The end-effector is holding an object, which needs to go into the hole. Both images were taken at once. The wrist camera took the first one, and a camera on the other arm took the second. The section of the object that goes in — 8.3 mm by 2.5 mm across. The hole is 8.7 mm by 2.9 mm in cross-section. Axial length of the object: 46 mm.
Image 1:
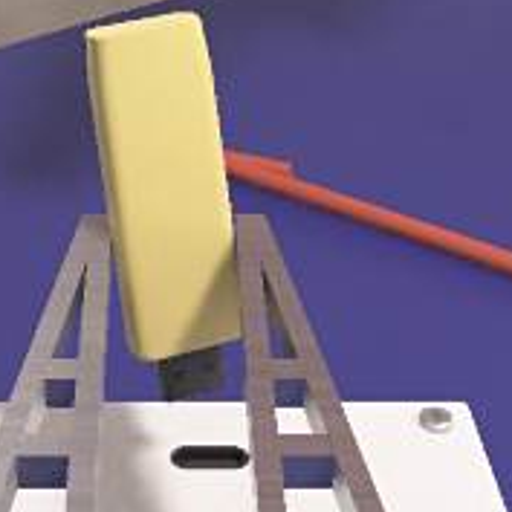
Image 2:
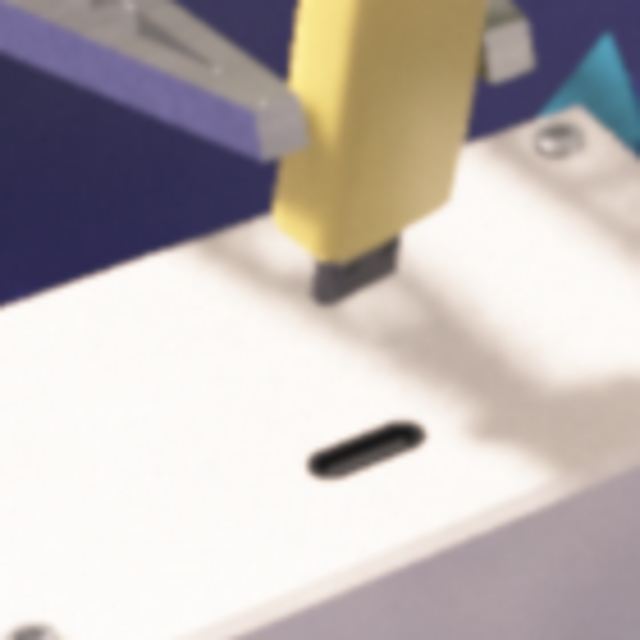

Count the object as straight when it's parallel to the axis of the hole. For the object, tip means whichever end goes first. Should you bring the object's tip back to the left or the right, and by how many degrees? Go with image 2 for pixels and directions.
The right, 10.5°
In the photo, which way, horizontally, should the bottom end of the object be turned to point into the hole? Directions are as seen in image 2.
Right
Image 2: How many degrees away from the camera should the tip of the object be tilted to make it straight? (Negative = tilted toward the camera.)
-4.4°
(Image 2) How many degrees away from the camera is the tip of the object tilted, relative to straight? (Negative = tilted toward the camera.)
4.4°
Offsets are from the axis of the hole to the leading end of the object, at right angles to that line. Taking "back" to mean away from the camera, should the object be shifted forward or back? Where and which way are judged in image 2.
forward
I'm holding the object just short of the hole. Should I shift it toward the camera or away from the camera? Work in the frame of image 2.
I should shift it toward the camera.
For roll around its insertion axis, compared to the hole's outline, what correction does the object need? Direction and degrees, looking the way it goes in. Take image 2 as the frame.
Clockwise 16.0°
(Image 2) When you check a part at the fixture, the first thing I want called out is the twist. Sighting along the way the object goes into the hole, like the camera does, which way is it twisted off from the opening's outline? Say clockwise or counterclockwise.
counterclockwise
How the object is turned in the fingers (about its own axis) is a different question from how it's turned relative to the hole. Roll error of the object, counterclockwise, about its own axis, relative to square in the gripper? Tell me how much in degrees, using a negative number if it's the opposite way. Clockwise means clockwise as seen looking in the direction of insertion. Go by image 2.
15.4
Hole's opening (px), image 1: (209, 457)
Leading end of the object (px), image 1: (194, 392)
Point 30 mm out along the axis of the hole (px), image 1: (212, 248)
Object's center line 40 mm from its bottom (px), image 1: (149, 75)
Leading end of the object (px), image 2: (353, 283)
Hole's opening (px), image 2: (366, 450)
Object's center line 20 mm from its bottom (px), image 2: (384, 74)
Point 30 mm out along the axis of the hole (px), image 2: (335, 129)
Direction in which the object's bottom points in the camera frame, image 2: [-0.22, 0.76, 0.61]
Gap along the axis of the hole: 12.7 mm
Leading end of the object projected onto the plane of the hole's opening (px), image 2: (365, 412)
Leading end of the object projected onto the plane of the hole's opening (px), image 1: (193, 480)
